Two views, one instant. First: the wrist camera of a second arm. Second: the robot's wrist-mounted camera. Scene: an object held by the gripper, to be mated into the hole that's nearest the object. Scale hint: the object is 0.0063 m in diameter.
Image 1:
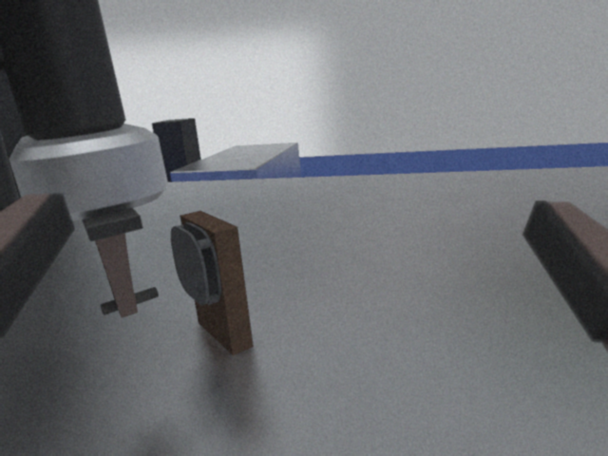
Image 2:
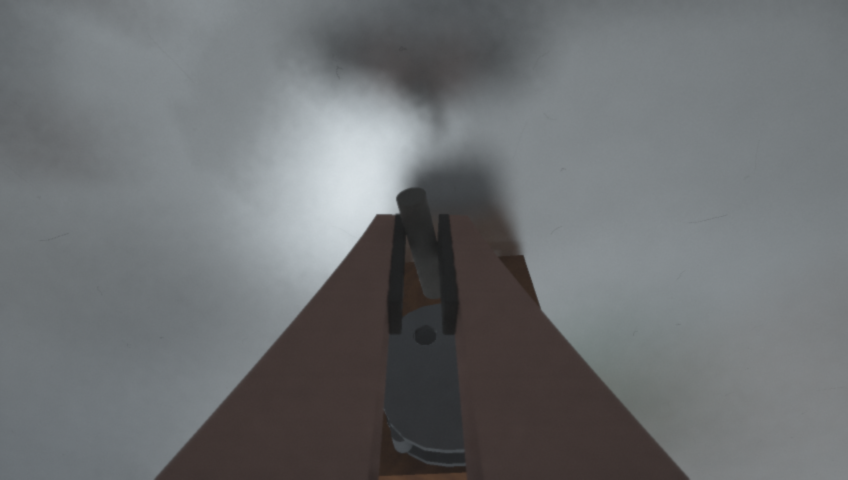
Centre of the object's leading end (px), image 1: [155, 292]
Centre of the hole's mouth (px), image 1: [198, 287]
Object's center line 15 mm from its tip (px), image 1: [129, 300]
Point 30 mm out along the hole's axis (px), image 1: [147, 304]
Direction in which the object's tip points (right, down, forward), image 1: [0.74, -0.22, 0.63]
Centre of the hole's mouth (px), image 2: [425, 335]
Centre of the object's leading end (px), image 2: [435, 289]
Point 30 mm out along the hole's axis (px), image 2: [416, 260]
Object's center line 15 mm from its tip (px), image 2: [424, 246]
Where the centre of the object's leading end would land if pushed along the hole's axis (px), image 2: [439, 344]
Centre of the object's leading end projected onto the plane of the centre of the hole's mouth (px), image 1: [194, 279]
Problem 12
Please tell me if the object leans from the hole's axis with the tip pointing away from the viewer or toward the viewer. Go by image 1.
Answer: Away
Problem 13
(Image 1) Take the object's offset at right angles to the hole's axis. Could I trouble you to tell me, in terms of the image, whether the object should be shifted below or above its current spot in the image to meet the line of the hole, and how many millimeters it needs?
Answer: Below, 5.1 mm
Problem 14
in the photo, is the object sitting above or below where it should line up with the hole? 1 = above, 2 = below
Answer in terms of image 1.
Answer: 1
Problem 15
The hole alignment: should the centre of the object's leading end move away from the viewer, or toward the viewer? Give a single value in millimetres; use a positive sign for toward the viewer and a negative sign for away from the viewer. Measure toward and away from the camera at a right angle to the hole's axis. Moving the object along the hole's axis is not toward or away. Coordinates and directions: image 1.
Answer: 2.3
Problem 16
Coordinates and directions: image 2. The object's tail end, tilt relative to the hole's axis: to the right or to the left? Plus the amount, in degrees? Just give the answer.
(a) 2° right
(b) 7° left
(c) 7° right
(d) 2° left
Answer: b
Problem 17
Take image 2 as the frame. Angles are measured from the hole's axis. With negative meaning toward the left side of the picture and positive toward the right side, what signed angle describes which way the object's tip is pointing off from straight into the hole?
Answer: +7°
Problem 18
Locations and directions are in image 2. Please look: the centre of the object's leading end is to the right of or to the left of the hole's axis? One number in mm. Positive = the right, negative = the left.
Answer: 4.0
